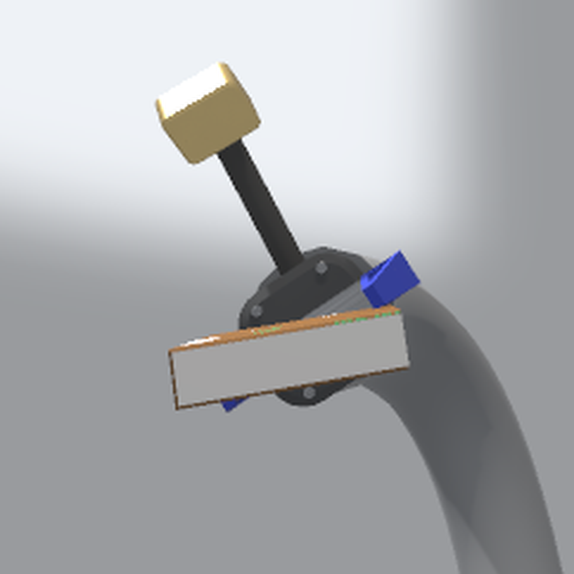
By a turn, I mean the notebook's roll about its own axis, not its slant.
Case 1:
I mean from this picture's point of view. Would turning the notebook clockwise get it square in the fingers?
No
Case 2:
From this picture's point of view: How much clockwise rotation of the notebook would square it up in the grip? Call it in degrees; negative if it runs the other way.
-24
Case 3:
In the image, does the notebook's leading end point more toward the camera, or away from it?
Toward
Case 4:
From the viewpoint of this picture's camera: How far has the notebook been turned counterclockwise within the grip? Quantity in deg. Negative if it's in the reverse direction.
-24
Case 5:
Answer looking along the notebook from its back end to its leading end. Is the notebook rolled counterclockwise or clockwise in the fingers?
Counterclockwise
